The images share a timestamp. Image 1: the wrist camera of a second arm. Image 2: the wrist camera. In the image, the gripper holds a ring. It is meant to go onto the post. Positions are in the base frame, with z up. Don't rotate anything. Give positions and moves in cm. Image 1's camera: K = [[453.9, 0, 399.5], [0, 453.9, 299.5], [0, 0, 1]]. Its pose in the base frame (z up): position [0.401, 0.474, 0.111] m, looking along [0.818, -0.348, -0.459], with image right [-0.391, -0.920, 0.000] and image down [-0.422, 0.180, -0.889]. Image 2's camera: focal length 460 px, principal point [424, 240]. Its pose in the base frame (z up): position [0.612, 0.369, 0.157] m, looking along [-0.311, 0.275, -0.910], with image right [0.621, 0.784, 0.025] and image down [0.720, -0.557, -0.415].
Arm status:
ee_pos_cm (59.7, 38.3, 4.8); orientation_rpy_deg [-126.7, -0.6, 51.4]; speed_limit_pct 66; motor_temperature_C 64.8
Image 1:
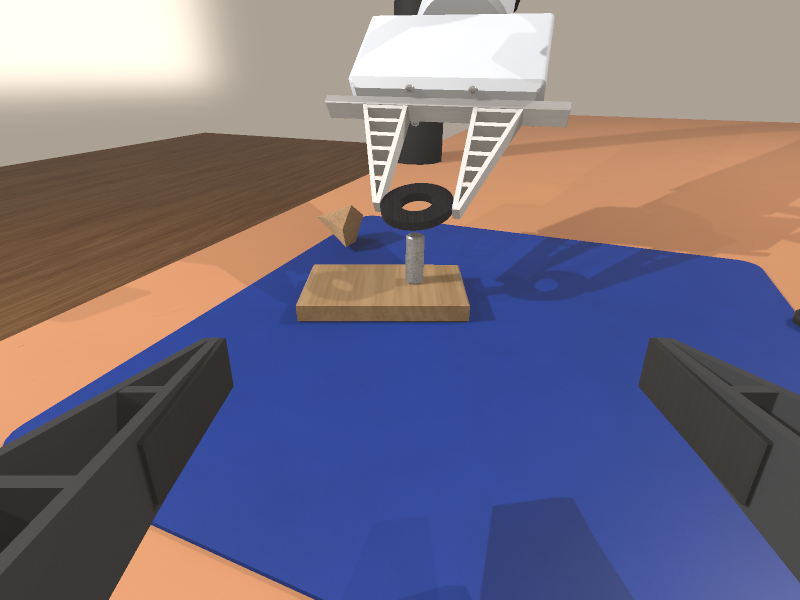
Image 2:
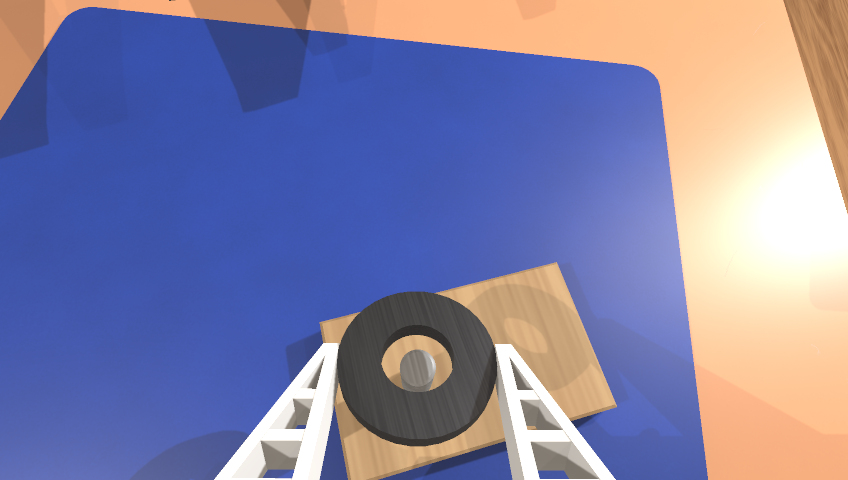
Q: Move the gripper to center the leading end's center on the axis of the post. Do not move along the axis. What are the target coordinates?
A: (59.6, 38.4, 4.8)

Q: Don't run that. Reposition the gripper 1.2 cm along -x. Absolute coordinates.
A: (58.5, 38.3, 4.8)

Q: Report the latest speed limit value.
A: 66%
